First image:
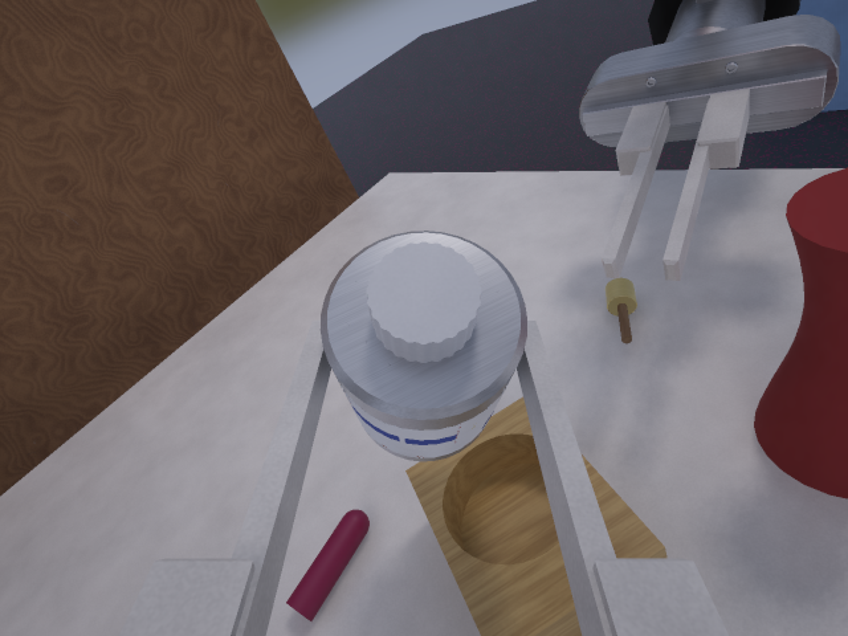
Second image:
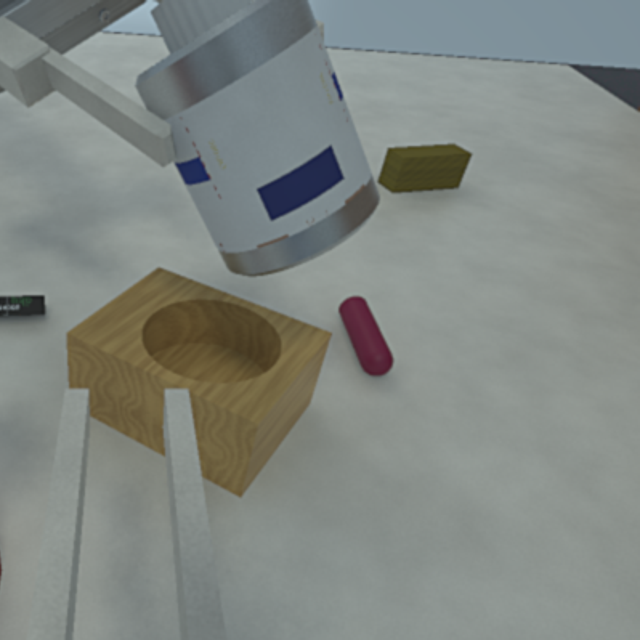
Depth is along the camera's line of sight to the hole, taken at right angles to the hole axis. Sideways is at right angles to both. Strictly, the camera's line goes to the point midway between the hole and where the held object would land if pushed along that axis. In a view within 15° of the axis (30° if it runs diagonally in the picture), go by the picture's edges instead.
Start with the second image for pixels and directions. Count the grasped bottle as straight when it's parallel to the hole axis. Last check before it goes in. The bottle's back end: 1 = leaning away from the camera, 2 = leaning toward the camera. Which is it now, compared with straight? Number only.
1
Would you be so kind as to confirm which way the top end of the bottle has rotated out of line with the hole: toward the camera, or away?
Away
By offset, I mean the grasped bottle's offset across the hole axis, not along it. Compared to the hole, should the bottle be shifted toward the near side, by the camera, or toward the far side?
Toward the far side, 1 mm.
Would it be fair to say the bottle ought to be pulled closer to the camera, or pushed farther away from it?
pushed
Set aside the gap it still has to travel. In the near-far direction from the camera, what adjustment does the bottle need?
Move it farther from the camera.
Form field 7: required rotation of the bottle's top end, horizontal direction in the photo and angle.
Right, 34°
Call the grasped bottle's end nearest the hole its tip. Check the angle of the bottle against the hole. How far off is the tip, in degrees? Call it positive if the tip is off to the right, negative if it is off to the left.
+34°
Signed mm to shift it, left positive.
24 mm
